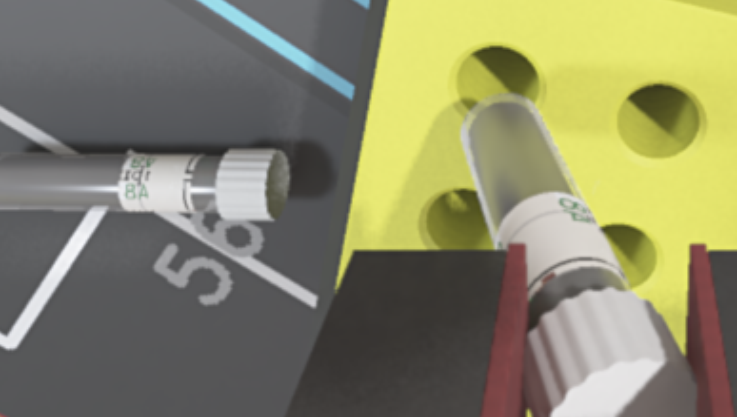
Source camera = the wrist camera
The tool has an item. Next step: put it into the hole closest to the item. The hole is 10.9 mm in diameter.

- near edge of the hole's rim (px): [507, 50]
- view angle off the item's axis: 28°
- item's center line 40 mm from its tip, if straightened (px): [441, 350]
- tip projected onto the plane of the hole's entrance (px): [509, 96]
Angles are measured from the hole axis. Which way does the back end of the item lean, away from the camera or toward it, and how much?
Toward the camera, 5 degrees.
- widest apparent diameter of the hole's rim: 85 px
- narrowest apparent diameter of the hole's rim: 76 px
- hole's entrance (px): [497, 87]
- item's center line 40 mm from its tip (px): [586, 335]
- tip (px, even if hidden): [501, 128]
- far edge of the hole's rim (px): [486, 124]
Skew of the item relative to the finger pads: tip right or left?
left
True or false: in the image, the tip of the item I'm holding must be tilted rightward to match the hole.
True
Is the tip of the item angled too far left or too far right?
Too far left
